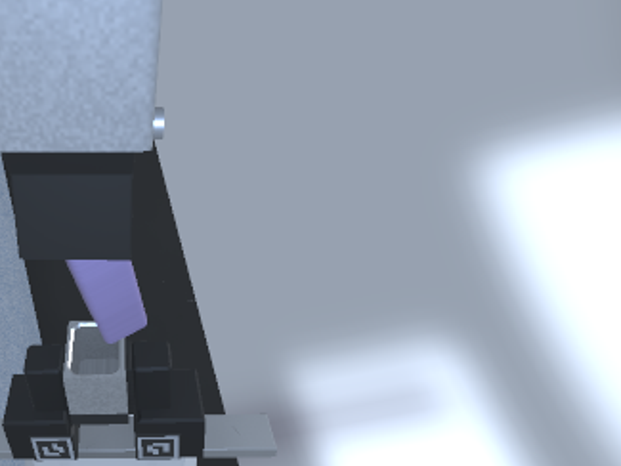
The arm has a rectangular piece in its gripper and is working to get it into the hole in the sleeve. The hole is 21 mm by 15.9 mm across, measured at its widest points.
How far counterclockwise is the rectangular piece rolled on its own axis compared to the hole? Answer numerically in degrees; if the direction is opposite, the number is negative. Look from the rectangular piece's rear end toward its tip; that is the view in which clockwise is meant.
24
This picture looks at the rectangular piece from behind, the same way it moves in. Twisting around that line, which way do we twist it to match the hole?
Clockwise.
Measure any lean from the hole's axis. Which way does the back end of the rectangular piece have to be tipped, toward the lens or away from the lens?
Away from the lens
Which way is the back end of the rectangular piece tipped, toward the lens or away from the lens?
Toward the lens
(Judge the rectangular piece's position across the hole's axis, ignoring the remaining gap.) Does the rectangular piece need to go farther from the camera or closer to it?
Farther from the camera, by 5.5 mm.
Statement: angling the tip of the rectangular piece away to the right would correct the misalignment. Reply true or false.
false
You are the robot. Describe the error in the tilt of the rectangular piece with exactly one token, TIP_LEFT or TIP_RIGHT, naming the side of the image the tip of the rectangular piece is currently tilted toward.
TIP_RIGHT
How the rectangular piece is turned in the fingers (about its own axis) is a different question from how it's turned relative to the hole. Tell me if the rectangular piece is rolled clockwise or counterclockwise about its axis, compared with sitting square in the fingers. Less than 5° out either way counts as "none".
counterclockwise
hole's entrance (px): (94, 347)
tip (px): (114, 309)
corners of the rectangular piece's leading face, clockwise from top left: (81, 295), (121, 275), (150, 324), (107, 346)
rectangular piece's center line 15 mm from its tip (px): (105, 285)
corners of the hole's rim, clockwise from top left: (74, 325), (117, 323), (118, 371), (69, 373)
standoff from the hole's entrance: 2.23 cm
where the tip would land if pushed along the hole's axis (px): (119, 357)
